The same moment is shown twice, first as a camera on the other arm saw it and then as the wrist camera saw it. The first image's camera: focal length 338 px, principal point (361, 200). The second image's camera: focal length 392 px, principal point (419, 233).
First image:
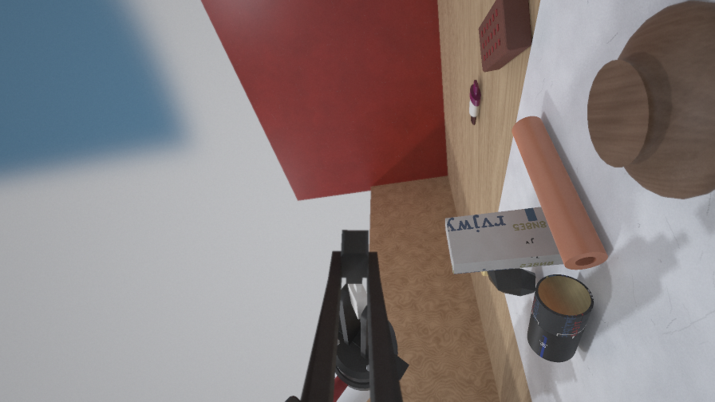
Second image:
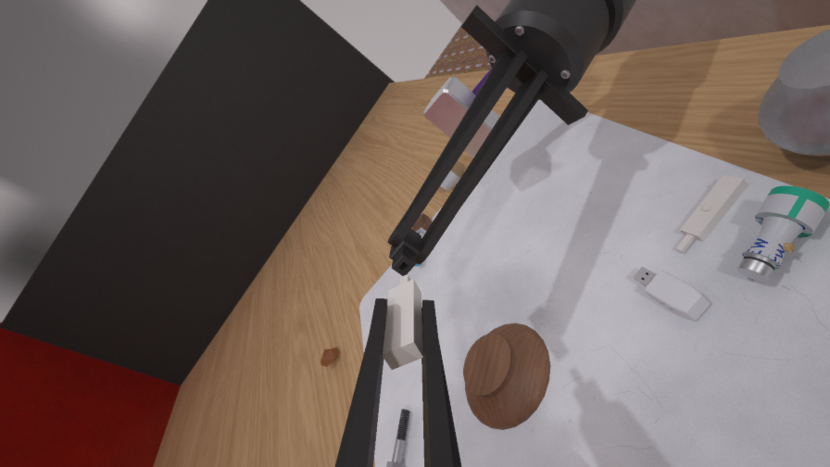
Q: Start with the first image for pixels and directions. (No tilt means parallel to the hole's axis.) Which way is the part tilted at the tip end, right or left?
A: Left

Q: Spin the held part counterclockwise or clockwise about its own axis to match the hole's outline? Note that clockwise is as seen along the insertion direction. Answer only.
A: Counterclockwise

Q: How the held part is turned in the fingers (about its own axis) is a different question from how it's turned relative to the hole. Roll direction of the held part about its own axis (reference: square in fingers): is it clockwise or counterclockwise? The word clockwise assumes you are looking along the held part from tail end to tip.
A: Counterclockwise

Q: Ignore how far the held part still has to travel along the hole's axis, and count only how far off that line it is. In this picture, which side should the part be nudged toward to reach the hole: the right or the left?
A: It should be nudged toward the left.

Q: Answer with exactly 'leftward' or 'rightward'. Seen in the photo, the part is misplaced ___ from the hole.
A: rightward

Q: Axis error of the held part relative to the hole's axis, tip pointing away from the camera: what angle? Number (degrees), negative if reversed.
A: -1

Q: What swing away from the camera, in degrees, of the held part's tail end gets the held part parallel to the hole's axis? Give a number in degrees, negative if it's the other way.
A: -1
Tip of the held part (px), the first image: (357, 282)
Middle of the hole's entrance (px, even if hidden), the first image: (354, 275)
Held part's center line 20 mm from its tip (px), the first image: (358, 295)
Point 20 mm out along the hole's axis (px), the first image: (354, 289)
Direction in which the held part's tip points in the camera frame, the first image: [-0.02, -0.53, -0.85]
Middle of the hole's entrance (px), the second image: (403, 266)
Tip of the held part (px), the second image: (405, 278)
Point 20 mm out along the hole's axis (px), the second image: (400, 289)
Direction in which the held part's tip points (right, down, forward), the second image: [-0.02, -0.39, 0.92]
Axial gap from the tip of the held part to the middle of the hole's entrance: 9.2 mm
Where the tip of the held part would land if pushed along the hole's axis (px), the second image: (406, 268)
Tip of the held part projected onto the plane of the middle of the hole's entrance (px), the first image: (357, 276)
